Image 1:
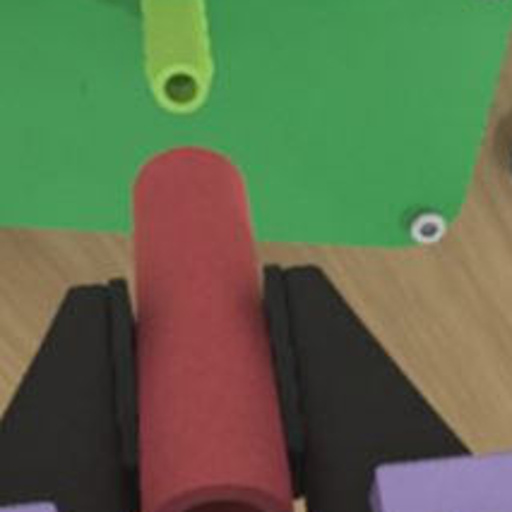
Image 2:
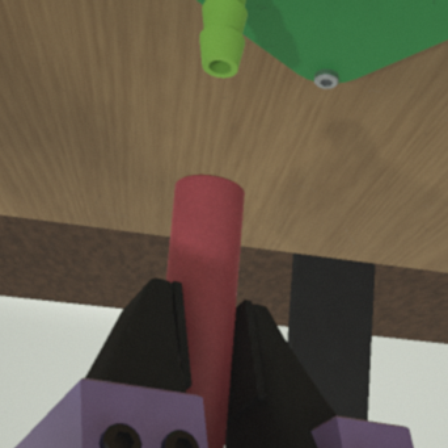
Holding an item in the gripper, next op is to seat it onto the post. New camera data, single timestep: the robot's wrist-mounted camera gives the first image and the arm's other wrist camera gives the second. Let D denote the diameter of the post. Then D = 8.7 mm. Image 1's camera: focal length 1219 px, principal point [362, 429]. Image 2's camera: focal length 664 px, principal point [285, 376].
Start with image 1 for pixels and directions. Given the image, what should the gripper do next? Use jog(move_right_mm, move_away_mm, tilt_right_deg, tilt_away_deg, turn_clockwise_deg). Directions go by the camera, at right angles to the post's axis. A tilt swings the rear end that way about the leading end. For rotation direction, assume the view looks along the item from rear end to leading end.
jog(0.1, 0.1, 0, 0, 0)
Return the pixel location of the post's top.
[180, 88]
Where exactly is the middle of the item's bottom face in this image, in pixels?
[189, 194]
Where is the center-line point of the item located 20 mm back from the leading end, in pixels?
[199, 304]
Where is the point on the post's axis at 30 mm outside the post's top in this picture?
[193, 225]
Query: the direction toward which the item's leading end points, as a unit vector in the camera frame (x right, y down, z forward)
[-0.15, -0.69, 0.70]
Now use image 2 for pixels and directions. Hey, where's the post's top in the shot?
[220, 67]
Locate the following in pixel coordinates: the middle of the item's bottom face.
[210, 188]
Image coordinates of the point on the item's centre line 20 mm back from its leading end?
[201, 295]
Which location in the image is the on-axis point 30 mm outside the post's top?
[207, 220]
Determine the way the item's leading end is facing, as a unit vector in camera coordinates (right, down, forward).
[0.07, -0.99, 0.14]
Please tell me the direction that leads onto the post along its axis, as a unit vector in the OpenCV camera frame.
[0.07, -0.99, 0.14]
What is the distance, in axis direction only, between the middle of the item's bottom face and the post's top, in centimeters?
2.40
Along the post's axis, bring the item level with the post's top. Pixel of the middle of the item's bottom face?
[220, 67]
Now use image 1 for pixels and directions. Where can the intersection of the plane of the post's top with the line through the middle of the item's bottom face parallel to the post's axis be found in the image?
[179, 88]
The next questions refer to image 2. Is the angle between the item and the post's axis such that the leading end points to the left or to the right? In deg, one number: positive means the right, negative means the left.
0
